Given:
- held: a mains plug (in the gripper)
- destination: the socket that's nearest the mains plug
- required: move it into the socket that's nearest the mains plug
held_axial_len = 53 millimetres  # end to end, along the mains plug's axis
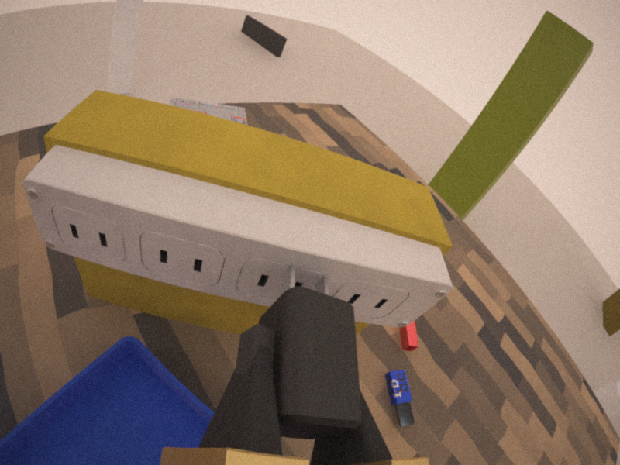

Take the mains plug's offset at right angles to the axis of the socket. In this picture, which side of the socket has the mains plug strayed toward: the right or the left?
It has strayed toward the right.
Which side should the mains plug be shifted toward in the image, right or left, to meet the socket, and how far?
Left, 9.1 mm
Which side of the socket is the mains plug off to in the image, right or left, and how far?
Right, 9.1 mm
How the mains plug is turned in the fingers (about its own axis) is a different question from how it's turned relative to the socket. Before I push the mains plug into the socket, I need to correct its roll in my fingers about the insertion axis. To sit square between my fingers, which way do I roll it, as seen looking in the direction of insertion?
Clockwise
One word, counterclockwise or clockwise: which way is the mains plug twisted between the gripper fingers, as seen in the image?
counterclockwise
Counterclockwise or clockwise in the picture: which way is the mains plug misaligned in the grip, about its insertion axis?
counterclockwise
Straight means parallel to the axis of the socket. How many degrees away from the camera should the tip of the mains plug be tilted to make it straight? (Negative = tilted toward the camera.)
-2°
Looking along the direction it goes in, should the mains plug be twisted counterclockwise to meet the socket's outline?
Yes.
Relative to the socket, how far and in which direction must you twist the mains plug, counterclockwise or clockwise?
Twist it 9° counterclockwise.
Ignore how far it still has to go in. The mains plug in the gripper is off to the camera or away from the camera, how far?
To the camera, 7.5 mm.
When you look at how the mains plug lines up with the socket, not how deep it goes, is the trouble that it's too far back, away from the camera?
No
